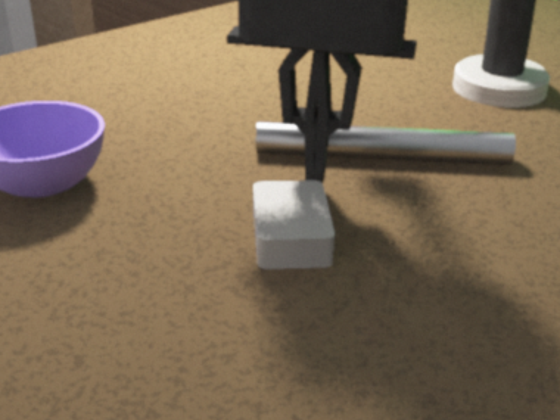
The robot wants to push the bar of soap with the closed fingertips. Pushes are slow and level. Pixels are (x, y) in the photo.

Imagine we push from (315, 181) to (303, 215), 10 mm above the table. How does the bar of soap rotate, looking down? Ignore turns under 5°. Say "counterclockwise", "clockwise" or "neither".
clockwise
